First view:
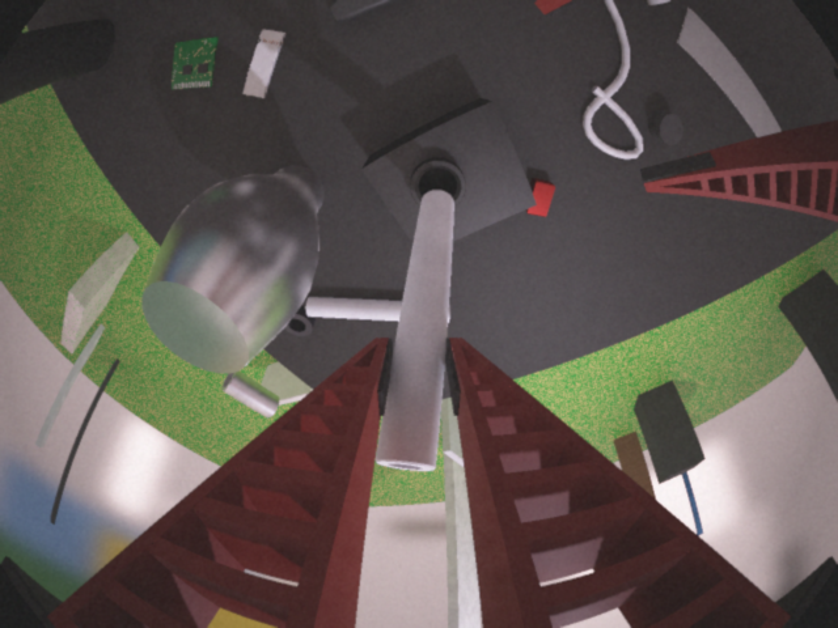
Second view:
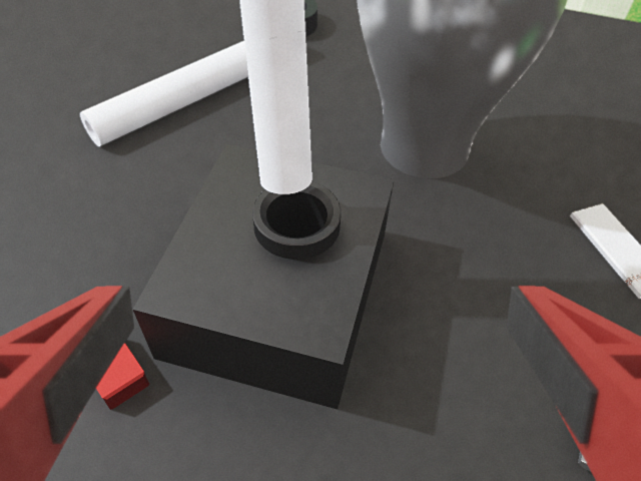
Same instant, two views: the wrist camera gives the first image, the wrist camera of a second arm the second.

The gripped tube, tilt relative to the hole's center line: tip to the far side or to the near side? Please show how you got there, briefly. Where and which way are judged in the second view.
Tip at [286, 179]
50 mm back along its center line: [273, 21]
If it were straight, that would be at [282, 39]
The difference has a component of 22.1 px to the far side
At about 2.12 px/mm, that's 22.1 / 2.12 = 10.4 mm
Its tail end leans asin(10.4 / 50) = 12° that way, so its tip points to the near side
Answer: near side

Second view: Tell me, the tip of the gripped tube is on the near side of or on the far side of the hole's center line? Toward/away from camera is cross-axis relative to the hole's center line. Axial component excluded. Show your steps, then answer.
The second view: tip at [286, 179], hole at [296, 210]
The first view: tip at [437, 204], hole at [438, 187]
Let g be the gap along the axis, d the offset away from the second view's camera, and s the offset to the right in the second view
s ≈ -3.2 mm
In the second view it looks 9.9 mm out along the axis: 0.67 g + 0.74 d + 0.01 s = 9.9
In the first view it looks -1.5 mm across the axis (right is positive): -0.79 d - 0.61 s = -1.5
Solving: g = 10.0 mm, d = 4.4 mm
Answer: far side

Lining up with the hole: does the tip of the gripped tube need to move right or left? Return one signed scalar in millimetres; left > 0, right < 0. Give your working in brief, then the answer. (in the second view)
Tip at [286, 179], hole at [296, 210]
Gap along the axis ≈ 10.0 mm
Pushed straight in, it lands at [287, 200]
Its miss has a component of 9.6 px left
Scale that way ≈ 3.01 px/mm
Offset = 9.6 / 3.01 = 3.2 mm
Answer: -3.2

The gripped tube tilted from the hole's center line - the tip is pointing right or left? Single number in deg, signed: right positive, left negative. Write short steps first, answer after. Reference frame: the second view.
Tip at [286, 179]
50 mm back along its center line: [273, 21]
If it were straight, that would be at [282, 39]
The difference has a component of 8.3 px left
At about 3.85 px/mm, that's 8.3 / 3.85 = 2.2 mm
Its tail end leans asin(2.2 / 50) = 3° that way, so its tip points right
Answer: 3
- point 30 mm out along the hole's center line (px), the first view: [441, 210]
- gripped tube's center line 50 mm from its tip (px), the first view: [429, 276]
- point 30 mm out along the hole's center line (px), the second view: [296, 141]
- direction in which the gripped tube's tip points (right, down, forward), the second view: [0.03, 0.77, 0.63]
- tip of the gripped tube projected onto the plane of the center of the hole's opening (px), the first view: [436, 196]

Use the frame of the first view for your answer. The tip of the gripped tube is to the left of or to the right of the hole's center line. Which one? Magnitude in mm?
left, 1.4 mm

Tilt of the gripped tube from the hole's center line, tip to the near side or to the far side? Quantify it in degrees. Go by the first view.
near side, 10°
